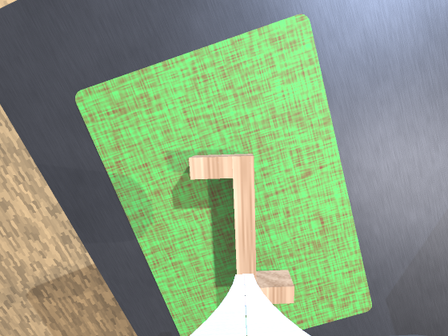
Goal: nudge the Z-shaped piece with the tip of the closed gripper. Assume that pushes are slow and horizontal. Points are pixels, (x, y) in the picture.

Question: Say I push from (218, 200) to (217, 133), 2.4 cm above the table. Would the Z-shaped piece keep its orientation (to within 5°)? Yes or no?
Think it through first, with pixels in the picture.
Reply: In the picture, it goes mostly up.
The center of mass is at (245, 229).
The push's line passes left of the center of mass.
Pushing up, left of the center of mass, turns it clockwise.
Answer: No
